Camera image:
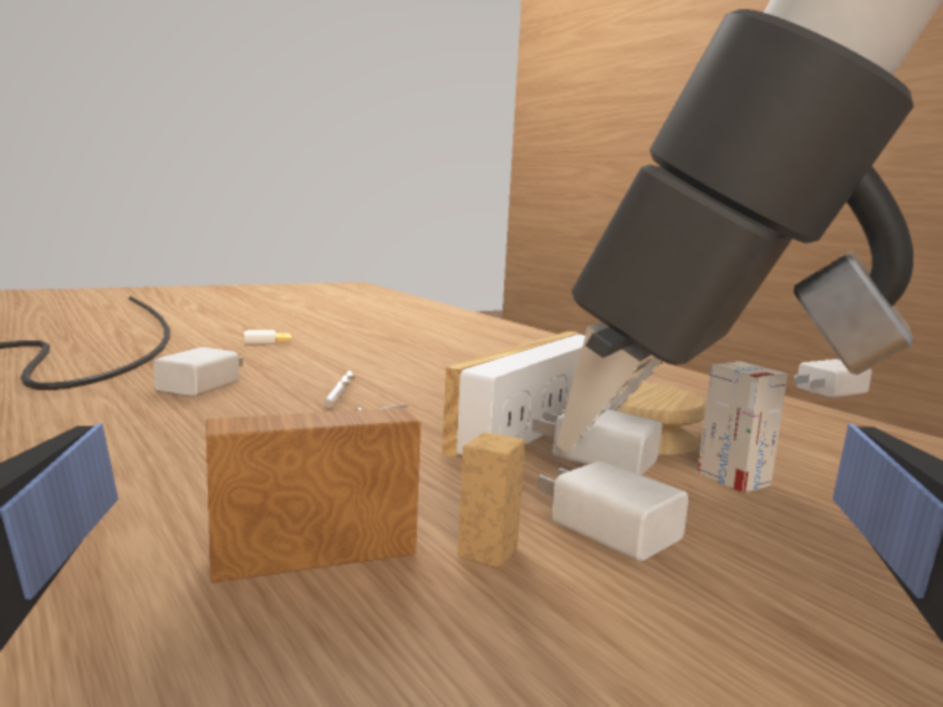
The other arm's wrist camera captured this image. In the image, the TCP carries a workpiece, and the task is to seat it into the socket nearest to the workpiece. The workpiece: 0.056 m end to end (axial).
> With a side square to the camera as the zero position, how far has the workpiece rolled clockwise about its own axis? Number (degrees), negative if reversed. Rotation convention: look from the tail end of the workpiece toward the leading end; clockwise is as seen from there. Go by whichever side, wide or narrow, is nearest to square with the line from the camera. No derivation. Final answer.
-20

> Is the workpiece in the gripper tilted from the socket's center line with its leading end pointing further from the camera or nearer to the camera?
Nearer

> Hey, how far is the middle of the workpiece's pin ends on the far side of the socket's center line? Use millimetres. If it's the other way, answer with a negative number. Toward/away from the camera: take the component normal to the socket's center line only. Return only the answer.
-1.0

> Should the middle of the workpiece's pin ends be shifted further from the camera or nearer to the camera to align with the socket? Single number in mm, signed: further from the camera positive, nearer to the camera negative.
1.0

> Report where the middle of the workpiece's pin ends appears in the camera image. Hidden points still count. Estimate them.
(538, 421)

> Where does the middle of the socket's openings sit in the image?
(515, 415)

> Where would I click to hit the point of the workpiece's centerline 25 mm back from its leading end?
(586, 433)

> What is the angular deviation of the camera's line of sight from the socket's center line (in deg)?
63

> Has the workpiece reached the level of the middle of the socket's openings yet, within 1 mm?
No
